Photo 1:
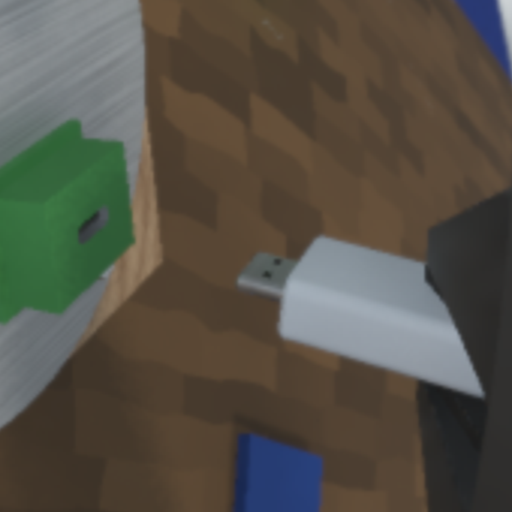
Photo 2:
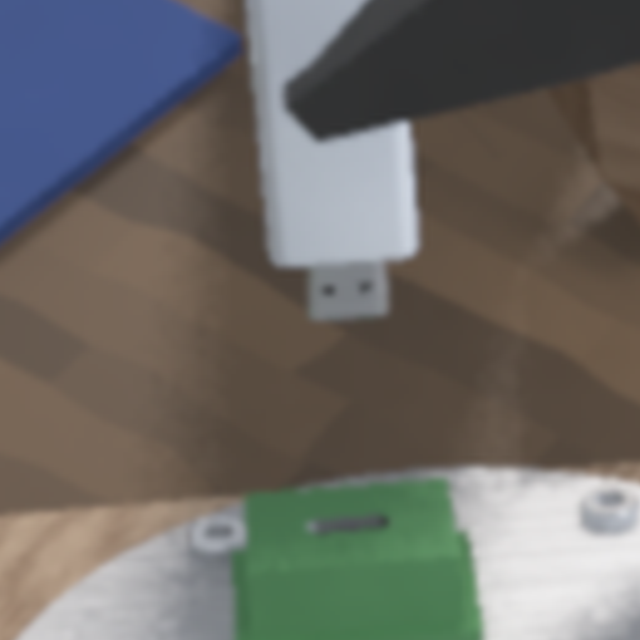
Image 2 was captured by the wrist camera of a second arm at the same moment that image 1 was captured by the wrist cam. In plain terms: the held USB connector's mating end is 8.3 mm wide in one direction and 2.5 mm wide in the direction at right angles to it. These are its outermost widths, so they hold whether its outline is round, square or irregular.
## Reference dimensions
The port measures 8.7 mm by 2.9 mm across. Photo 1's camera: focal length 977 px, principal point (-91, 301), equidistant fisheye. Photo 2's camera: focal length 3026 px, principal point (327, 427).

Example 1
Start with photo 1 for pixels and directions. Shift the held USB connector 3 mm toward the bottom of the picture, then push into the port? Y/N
No. That move goes the wrong way. Swing the held USB connector's tail end 5.9° toward the top of the picture and 3.4° nearer to the camera, pivoting on its tip. Move the held USB connector 3 mm toward the top of the picture. Then guide it straight in.
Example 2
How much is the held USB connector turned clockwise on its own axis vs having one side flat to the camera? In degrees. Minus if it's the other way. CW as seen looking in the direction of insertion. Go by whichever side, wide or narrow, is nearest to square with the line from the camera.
-31.0
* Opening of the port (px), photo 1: (93, 225)
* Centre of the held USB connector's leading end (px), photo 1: (247, 270)
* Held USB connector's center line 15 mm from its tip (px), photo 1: (359, 301)
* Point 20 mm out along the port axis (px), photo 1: (228, 243)
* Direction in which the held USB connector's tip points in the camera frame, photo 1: [-0.78, -0.26, 0.57]
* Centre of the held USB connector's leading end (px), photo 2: (349, 314)
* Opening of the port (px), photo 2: (349, 524)
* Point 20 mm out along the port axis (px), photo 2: (335, 355)
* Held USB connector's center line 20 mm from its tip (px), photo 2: (333, 126)
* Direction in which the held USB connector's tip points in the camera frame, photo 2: [0.08, 0.92, 0.38]
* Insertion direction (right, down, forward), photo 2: [0.07, 0.87, 0.48]
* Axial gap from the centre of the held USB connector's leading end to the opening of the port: 23 mm
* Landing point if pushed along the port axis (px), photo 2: (364, 511)
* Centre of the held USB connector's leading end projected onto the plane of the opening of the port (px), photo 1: (89, 246)
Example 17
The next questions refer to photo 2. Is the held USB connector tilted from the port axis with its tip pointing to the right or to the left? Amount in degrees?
Right, 0.1°
